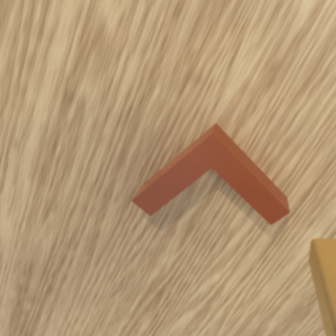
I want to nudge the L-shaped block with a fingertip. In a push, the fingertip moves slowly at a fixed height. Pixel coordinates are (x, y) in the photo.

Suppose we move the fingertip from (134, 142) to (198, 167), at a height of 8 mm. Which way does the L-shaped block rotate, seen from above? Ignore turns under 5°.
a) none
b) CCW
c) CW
a
